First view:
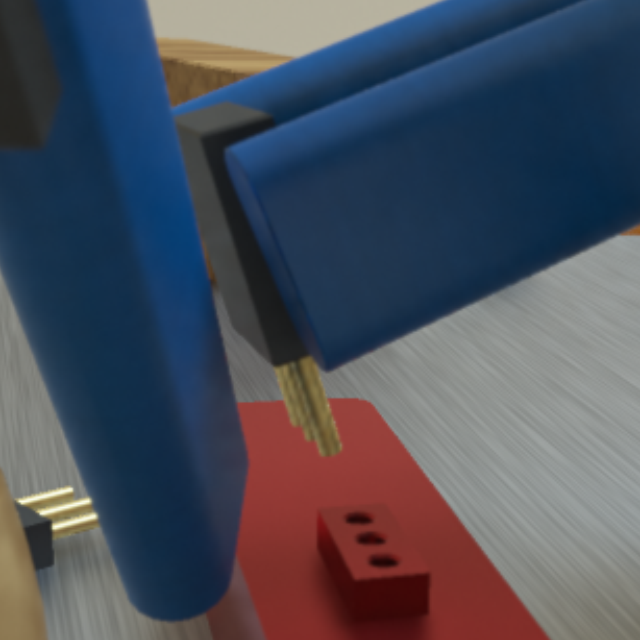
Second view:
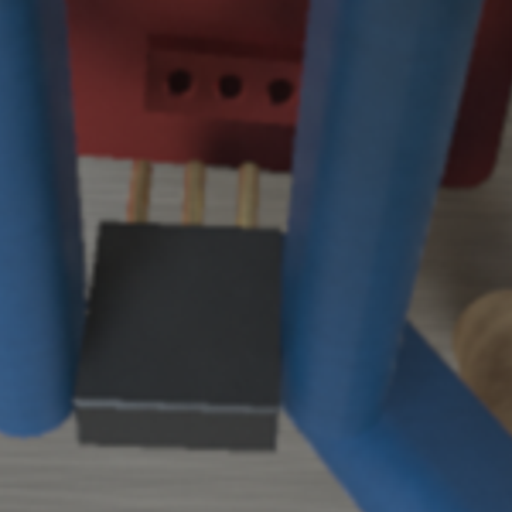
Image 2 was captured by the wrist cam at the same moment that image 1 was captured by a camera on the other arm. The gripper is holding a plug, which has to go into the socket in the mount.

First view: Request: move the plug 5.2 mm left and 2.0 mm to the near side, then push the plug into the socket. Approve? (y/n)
No. That move goes the wrong way. Tilt the plug's tail end 17° right and 2° to the far side, pivoting on its leading end. Roll it 5° clockwise, as seen from its tail end. Move the plug 5.2 mm right and 2.0 mm to the near side. Then push it straight in.
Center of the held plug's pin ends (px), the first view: [316, 436]
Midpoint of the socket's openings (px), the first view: [371, 538]
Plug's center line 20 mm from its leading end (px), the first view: [250, 229]
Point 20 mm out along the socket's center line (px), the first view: [376, 330]
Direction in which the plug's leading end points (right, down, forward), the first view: [0.22, 0.91, 0.36]
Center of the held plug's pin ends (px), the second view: [195, 169]
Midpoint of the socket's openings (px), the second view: [230, 88]
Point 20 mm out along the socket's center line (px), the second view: [235, 181]
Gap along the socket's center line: 9.3 mm
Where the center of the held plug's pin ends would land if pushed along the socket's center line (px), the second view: [195, 127]
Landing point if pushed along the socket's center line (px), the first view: [315, 530]
